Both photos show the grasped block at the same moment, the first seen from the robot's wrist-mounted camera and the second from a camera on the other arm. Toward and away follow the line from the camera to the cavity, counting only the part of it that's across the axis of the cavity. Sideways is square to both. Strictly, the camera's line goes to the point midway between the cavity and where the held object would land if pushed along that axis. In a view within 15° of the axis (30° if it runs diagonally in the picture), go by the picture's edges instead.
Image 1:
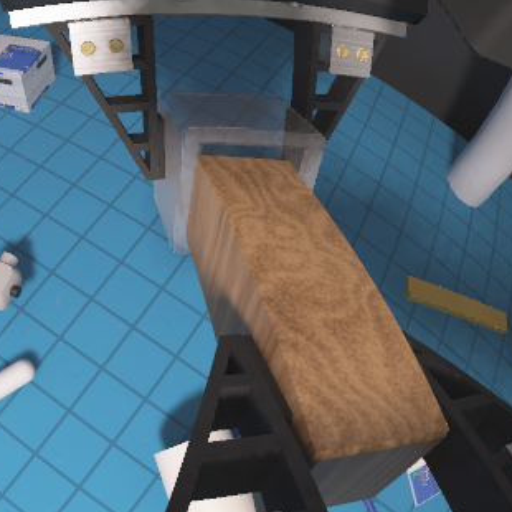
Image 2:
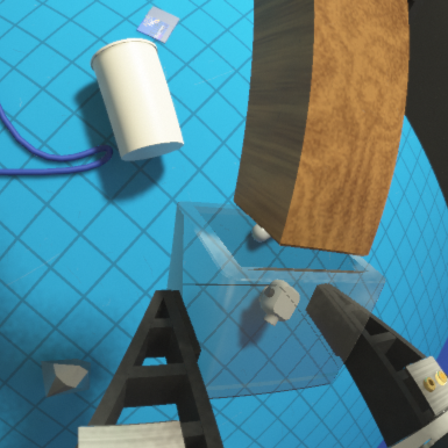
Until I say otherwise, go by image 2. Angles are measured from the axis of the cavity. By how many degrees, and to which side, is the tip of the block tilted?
1.9° to the left
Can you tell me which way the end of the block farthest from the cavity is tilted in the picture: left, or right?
Right
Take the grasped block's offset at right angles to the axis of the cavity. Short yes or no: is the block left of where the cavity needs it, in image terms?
No
